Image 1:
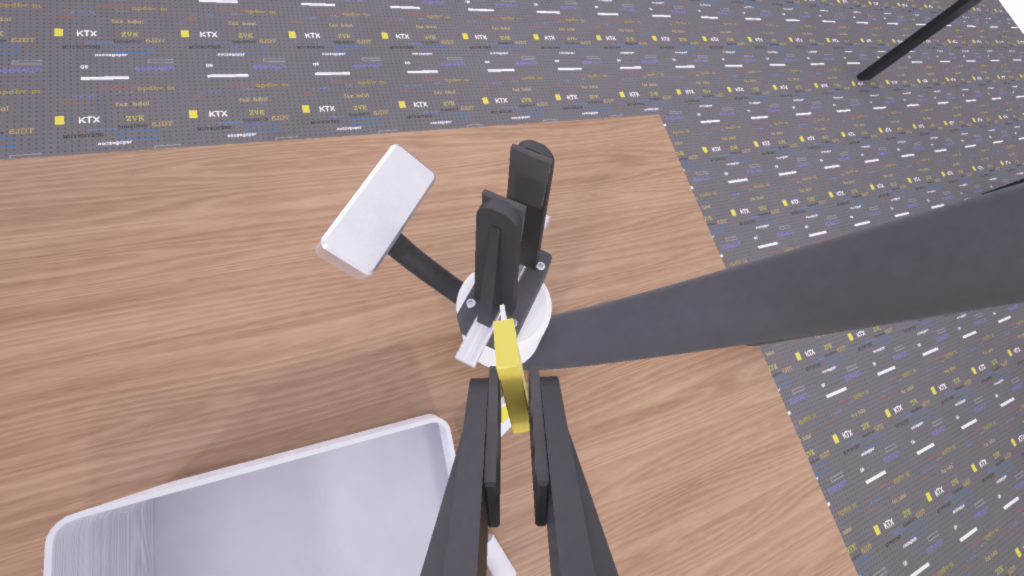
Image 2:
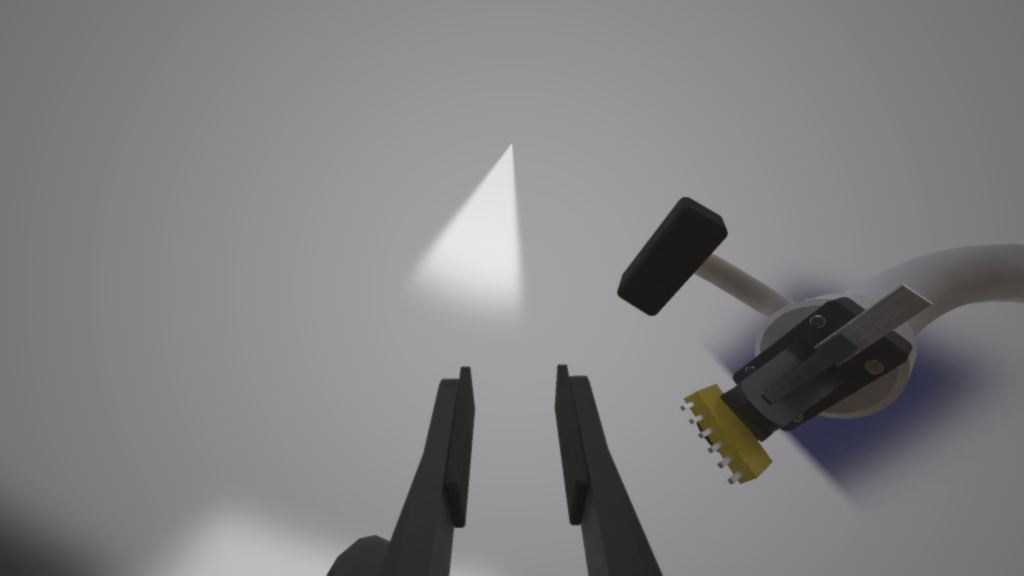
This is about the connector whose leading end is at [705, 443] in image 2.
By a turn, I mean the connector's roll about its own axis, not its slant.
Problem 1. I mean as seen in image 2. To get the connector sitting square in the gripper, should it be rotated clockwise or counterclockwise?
Counterclockwise

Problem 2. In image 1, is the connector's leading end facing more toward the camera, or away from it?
Away

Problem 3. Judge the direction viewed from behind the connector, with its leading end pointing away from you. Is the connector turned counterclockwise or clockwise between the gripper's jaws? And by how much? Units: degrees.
Counterclockwise, 8°

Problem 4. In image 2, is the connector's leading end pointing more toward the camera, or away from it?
Toward
